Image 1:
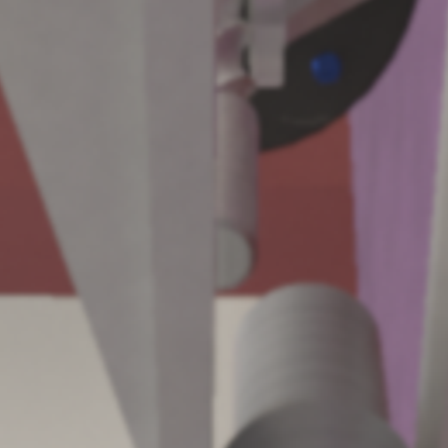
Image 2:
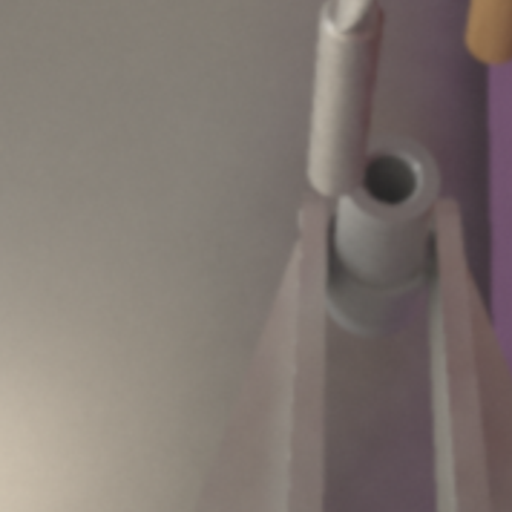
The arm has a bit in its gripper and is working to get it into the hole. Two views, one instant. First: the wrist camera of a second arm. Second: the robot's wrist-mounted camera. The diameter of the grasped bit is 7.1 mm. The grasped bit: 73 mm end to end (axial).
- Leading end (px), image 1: (219, 258)
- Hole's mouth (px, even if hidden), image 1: (307, 350)
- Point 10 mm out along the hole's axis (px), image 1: (303, 292)
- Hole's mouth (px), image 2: (391, 176)
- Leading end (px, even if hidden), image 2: (335, 175)
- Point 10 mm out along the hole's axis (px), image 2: (397, 139)
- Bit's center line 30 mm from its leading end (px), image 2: (351, 29)
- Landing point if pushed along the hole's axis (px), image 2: (332, 204)
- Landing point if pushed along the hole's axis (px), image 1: (218, 303)
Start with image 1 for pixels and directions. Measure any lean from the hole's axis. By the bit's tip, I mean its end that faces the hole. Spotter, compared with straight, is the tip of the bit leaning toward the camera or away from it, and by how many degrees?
Toward the camera, 4°
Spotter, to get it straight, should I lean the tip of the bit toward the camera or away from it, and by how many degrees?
Away from the camera, 4°
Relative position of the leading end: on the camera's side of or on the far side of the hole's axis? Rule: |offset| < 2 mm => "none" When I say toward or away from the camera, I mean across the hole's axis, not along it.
Camera's side
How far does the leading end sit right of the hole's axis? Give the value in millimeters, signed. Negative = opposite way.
-7.7
